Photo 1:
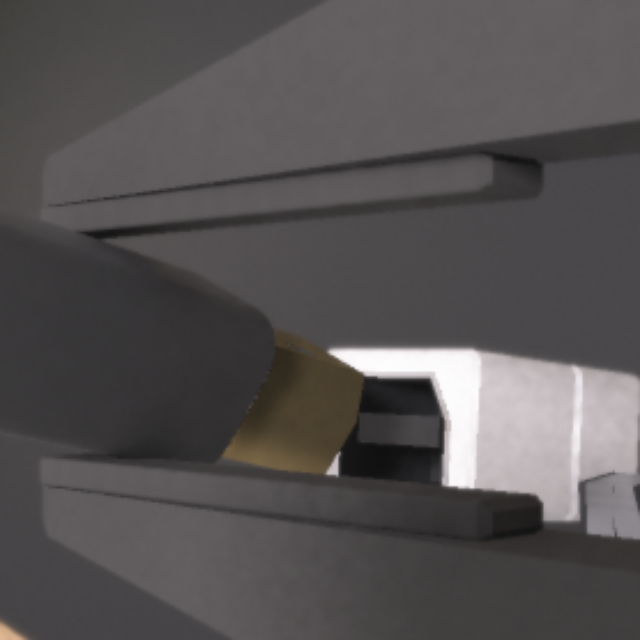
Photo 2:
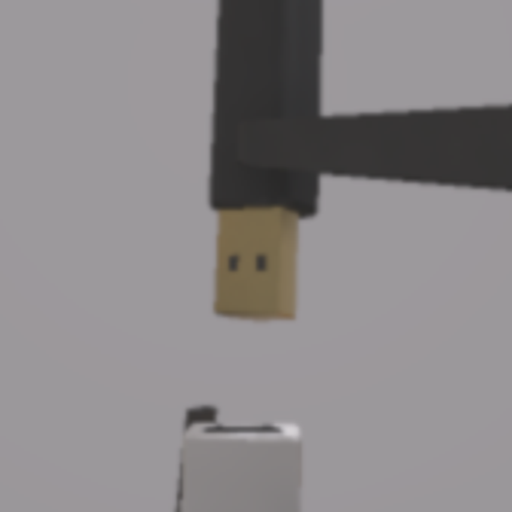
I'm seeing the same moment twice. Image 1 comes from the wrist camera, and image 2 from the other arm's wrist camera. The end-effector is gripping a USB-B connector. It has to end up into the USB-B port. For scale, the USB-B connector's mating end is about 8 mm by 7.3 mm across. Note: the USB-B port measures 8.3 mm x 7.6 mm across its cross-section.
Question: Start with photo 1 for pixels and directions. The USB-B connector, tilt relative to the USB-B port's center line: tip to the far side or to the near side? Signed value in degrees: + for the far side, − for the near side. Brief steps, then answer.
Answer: If it were straight, the USB-B connector would be seen about 36° from end-on
It's seen about 36° from end-on
Its tail end leans 36 - 36 = 0°
So: 0

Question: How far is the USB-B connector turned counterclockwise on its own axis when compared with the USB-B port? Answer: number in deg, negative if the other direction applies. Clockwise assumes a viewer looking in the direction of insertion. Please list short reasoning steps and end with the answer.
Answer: Across its tip, its midline runs from (281, 450) to (334, 355)
Matched to the USB-B port, that would run from (300, 457) to (314, 350)
So it's rolled about 26° clockwise
So: -26

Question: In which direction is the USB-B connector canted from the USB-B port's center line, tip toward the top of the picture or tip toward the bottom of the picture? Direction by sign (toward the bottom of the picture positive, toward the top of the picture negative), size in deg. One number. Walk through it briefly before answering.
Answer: Tip at (307, 403)
20 mm back along its center line: (100, 345)
If it were straight, that would be at (91, 381)
The difference has a component of 36.1 px toward the top of the picture
At about 17.04 px/mm, that's 36.1 / 17.04 = 2.1 mm
Its tail end leans asin(2.1 / 20) = 6° that way, so its tip points toward the bottom of the picture
So: 6

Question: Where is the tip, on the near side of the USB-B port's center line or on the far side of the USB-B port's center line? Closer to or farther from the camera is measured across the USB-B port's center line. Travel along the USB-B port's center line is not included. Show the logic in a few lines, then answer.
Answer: Photo 1: tip at (307, 403), USB-B port at (391, 429)
Photo 2: tip at (260, 317), USB-B port at (243, 429)
Let g be the gap along the axis, d the offset away from photo 1's camera, and s the offset downward in photo 1
s ≈ -1.2 mm
In photo 1 it looks 5.2 mm out along the axis: 0.55 g + 0.84 d + 0.01 s = 5.2
In photo 2 it looks 12.1 mm out along the axis: 0.99 g + 0.01 d - 0.11 s = 12.1
Solving: g = 12.1 mm, d = -1.7 mm
So: near side

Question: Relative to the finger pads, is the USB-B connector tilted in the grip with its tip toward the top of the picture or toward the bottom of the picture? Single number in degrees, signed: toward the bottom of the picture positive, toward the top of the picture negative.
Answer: 11
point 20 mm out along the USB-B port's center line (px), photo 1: (206, 412)
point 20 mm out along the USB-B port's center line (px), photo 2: (245, 246)
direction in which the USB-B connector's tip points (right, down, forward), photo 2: [-0.04, 0.96, -0.28]
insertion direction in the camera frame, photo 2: [-0.01, 0.98, -0.18]
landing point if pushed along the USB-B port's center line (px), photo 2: (258, 428)
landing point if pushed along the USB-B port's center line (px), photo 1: (413, 414)
